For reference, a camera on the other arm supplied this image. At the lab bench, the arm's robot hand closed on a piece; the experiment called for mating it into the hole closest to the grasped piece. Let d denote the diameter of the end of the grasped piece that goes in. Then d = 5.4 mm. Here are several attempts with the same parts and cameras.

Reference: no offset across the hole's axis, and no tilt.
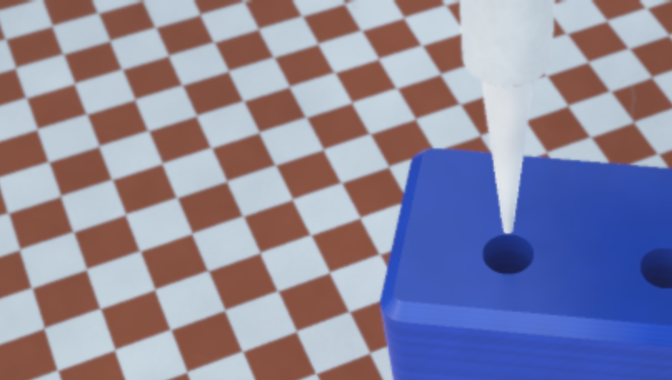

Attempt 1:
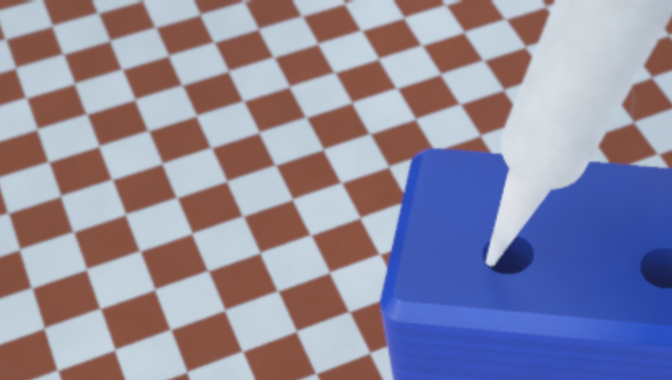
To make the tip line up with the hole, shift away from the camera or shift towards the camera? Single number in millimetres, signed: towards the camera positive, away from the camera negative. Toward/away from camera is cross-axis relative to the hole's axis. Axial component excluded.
-2.0

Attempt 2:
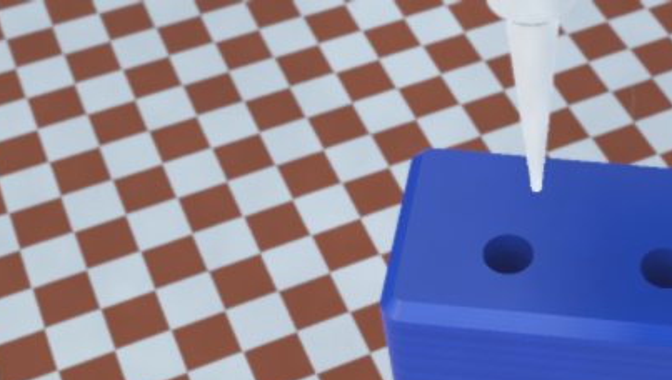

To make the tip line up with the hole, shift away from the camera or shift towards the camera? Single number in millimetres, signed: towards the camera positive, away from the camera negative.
3.1
